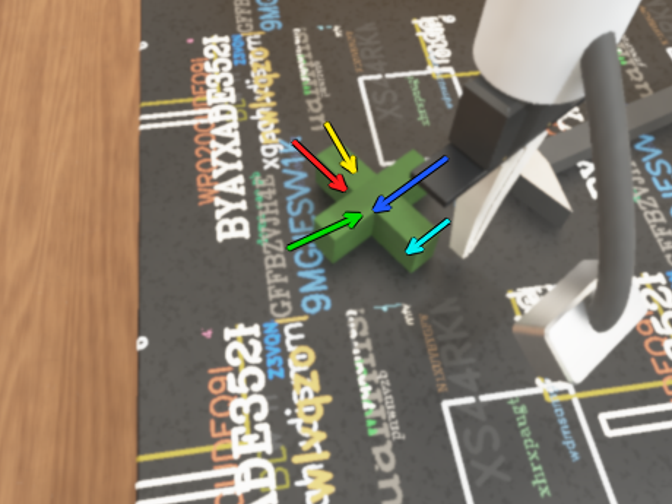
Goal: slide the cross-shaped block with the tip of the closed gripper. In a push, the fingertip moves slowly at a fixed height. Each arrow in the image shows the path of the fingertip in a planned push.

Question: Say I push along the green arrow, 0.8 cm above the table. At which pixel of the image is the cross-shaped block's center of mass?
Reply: [373, 205]

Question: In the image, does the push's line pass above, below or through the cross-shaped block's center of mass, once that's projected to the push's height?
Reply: Through it

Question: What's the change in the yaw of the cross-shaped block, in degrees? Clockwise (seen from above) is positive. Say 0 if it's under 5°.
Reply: 0
